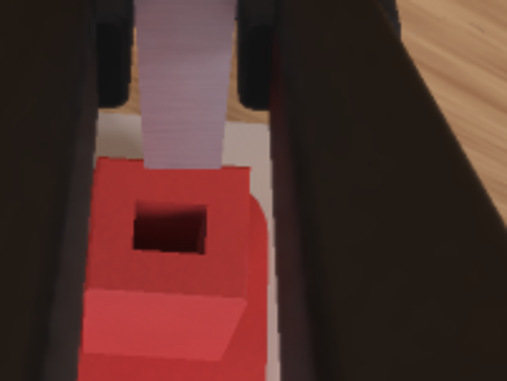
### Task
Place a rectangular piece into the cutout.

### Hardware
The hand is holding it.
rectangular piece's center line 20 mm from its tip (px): (184, 64)

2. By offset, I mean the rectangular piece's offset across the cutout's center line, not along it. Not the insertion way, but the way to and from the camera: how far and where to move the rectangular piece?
2.5 mm closer to the camera
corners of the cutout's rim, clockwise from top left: (135, 199), (207, 204), (205, 254), (132, 249)
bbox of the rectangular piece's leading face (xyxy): [144, 120, 220, 170]
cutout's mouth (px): (170, 226)
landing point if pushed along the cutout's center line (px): (171, 203)
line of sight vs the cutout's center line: 16 deg
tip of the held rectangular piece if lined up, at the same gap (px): (182, 171)
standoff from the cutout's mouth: 18.8 mm
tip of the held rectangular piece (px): (182, 145)

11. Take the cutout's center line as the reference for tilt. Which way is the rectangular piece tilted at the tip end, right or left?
Right

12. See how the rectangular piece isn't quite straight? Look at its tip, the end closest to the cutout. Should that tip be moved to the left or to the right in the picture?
Left
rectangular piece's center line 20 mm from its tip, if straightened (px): (199, 65)
